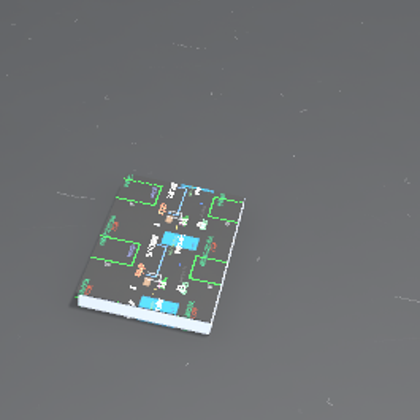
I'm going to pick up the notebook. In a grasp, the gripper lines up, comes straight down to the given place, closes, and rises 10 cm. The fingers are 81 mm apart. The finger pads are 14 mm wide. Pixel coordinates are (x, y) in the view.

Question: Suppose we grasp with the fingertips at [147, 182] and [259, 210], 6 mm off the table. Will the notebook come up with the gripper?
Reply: No
